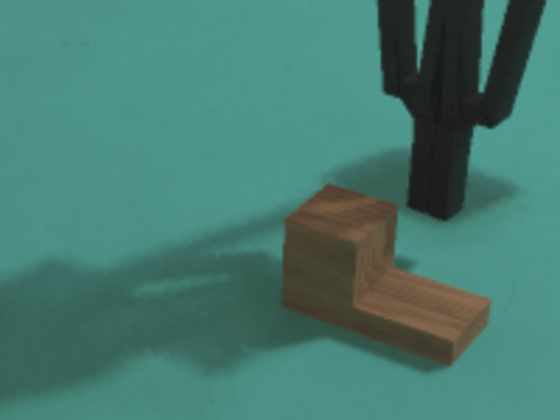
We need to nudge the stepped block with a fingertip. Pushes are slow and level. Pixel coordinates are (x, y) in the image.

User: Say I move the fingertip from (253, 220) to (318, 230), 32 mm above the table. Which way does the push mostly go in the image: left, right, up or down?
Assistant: right

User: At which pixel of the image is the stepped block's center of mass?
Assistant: (362, 273)

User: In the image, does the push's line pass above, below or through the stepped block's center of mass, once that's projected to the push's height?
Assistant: Through it

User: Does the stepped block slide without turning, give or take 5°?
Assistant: Yes
